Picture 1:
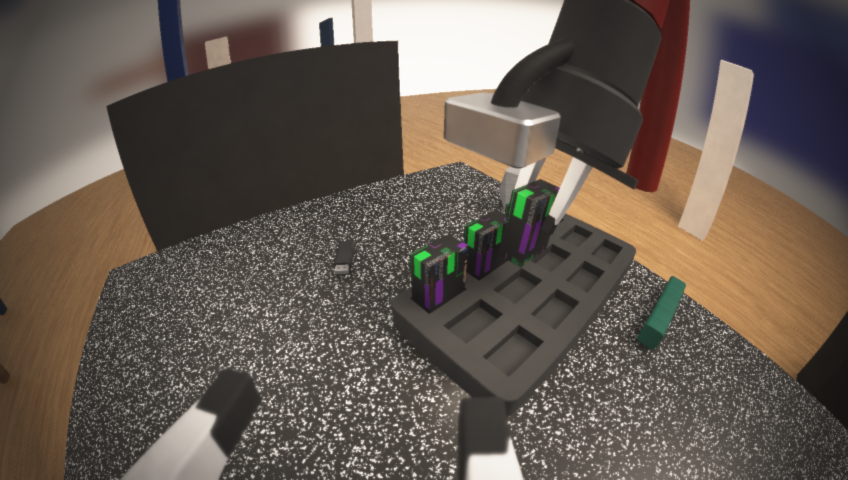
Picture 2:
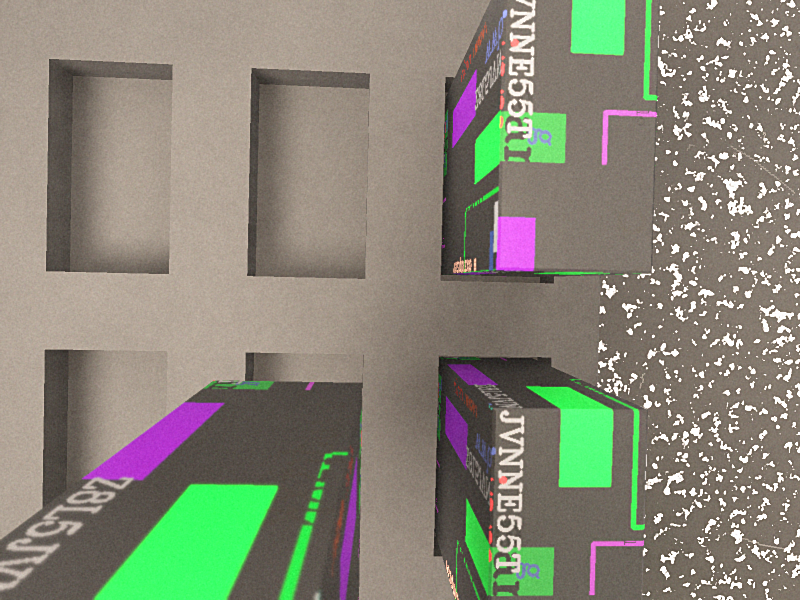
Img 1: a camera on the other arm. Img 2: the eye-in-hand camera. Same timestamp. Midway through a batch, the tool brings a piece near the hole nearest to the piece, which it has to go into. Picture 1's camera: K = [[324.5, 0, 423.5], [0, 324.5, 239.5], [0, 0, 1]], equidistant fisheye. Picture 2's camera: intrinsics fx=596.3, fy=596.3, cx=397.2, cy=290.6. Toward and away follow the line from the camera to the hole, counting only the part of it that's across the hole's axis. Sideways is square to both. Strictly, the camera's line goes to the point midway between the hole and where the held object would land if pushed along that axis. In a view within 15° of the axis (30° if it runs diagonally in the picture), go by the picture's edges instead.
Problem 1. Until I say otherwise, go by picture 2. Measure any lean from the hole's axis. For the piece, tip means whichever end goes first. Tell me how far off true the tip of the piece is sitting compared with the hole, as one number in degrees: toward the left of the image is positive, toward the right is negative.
-2°
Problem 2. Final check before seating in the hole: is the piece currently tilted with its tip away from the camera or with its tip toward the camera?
It is tilted with its tip 4° toward the camera.
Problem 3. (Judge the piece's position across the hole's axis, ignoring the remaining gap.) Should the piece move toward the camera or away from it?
away
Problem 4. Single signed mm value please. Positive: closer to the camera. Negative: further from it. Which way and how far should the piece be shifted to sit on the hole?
-1.9
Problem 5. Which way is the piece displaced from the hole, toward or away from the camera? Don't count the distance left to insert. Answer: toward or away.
toward
